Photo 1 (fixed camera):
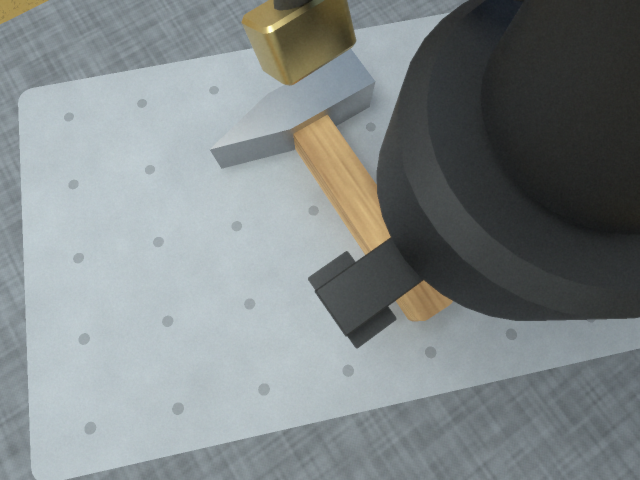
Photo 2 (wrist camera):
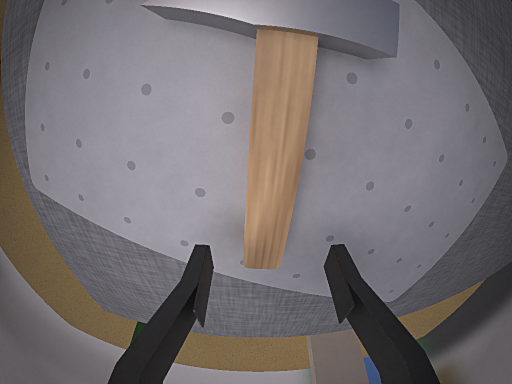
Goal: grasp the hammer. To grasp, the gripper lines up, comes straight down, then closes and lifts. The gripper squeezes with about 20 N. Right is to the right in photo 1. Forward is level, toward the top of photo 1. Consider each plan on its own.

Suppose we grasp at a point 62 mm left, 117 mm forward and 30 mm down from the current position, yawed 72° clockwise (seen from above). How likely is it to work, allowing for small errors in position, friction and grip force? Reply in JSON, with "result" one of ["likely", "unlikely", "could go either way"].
{"result": "could go either way"}

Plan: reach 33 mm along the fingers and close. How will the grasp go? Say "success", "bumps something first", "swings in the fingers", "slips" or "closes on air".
swings in the fingers

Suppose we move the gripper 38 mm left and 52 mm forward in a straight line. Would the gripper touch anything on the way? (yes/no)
no

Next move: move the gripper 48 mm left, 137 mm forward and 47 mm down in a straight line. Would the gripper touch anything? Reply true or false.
true

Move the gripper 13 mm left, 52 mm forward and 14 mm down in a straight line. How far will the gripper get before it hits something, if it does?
All the way
